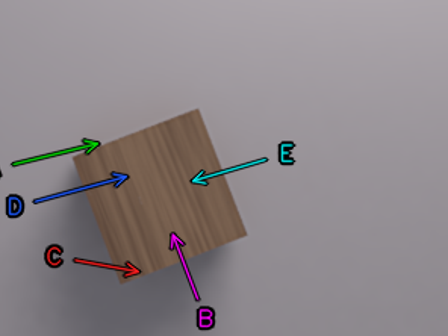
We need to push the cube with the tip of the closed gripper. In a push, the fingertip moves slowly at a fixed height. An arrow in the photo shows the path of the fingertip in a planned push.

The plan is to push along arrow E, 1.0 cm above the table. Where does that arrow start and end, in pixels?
From (265, 159) to (192, 180)

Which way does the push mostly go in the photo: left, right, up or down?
left

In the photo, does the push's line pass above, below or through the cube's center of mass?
Through it

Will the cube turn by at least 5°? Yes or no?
No
